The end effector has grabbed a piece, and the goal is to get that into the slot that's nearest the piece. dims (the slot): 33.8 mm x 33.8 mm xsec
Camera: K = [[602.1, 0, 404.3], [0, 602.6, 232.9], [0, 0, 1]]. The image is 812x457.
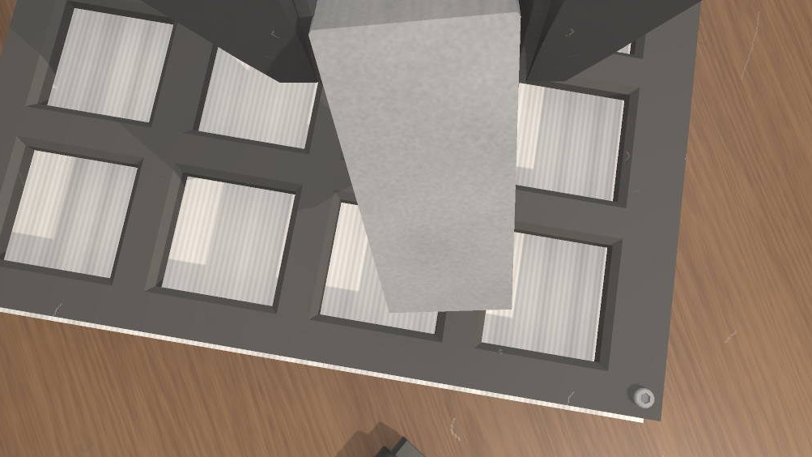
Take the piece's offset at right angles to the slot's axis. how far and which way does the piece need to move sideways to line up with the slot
15.6 mm left
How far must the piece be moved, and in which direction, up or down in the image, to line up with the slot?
1.9 mm up
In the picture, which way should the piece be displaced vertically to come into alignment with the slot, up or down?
Up
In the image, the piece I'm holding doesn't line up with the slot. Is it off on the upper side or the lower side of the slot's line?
lower
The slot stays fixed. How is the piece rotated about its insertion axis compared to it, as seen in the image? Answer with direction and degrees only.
counterclockwise 9 degrees
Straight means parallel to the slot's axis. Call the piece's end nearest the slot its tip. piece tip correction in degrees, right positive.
-8
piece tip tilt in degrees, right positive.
8
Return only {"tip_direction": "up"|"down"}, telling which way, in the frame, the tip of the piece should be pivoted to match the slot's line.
{"tip_direction": "up"}
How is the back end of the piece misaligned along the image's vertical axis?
Tilted up
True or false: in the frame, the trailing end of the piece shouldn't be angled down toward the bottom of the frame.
False
